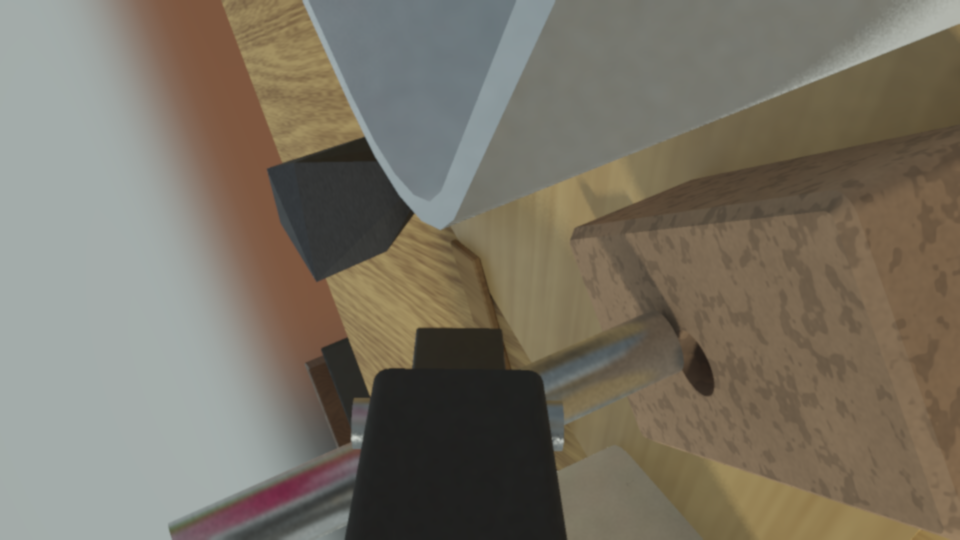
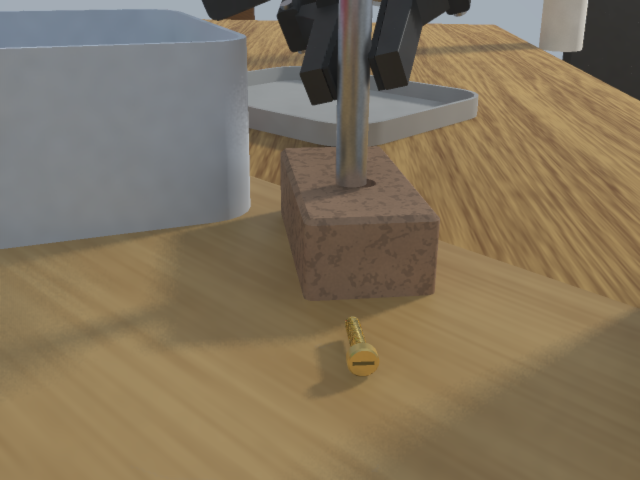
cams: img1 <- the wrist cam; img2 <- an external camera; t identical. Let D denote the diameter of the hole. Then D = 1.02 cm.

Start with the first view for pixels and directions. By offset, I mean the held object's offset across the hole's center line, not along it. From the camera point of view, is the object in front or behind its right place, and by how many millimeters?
Behind, 2.9 mm
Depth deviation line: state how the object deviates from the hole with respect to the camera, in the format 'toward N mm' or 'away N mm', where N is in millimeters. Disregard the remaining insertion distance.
away 2.9 mm
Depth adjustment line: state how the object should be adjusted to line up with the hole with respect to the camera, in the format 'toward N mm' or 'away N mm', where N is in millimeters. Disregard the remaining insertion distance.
toward 2.9 mm
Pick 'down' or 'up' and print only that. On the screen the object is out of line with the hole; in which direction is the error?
up
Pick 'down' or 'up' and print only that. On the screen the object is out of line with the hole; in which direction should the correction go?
down
